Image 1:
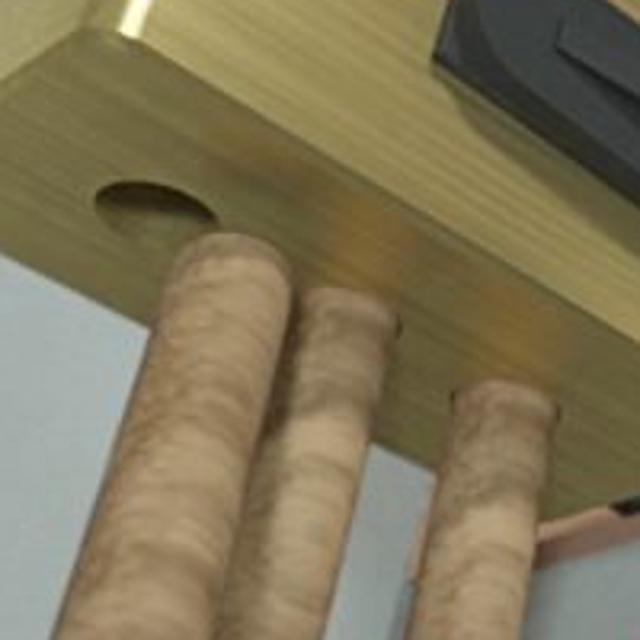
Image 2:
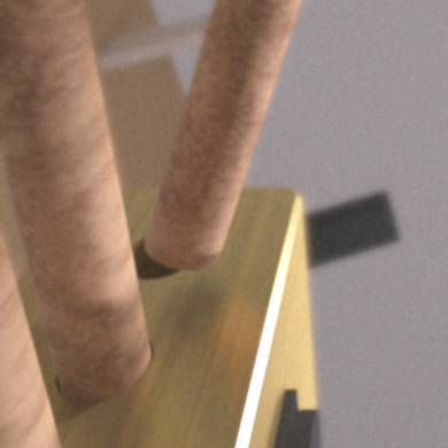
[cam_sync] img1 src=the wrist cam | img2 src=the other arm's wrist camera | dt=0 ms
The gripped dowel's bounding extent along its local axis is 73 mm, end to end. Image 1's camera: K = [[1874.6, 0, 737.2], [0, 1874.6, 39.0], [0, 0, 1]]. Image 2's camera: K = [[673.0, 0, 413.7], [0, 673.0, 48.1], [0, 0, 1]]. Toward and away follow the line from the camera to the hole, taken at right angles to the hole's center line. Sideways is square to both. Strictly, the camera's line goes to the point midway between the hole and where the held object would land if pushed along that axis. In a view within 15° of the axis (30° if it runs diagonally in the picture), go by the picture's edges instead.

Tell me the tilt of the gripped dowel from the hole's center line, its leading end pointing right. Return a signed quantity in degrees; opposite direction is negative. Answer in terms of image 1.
0
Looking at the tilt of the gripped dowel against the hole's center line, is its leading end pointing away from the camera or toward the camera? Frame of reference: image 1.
away
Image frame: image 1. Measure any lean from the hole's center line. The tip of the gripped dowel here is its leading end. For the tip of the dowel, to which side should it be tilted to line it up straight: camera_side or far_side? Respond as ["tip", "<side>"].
["tip", "camera_side"]
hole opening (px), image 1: x=157, y=216
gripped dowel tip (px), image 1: x=232, y=281
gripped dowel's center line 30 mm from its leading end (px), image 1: x=140, y=609
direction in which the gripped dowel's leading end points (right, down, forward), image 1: [-0.05, -0.53, 0.85]
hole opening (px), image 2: x=160, y=254
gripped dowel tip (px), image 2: x=183, y=247
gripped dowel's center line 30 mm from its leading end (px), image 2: x=255, y=11
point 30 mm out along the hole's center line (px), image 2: x=122, y=34
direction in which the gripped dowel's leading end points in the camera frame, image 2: [-0.33, 0.92, 0.20]
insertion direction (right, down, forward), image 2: [0.00, 0.93, 0.38]
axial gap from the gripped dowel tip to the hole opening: 4.8 mm
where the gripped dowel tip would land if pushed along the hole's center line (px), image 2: x=188, y=280
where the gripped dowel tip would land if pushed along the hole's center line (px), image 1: x=249, y=225
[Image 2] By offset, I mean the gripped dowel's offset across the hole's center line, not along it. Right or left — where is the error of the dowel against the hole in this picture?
Right
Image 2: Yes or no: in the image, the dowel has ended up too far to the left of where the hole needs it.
No
